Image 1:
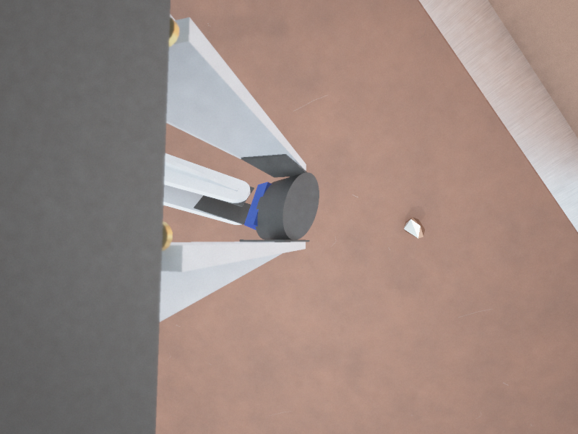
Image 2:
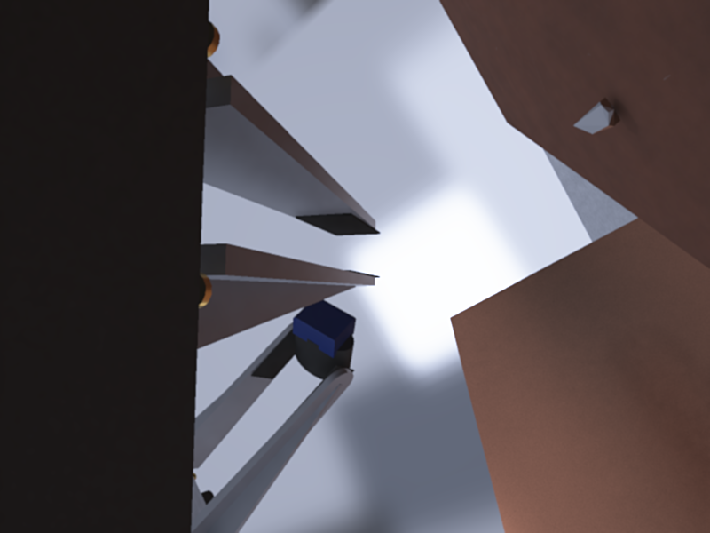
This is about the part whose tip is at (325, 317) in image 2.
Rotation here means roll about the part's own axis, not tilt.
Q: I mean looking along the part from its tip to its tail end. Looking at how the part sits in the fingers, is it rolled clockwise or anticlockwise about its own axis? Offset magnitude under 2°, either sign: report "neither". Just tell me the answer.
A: anticlockwise
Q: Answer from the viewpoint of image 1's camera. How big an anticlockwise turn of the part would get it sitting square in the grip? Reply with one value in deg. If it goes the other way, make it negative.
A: 20
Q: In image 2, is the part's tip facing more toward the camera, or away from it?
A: toward
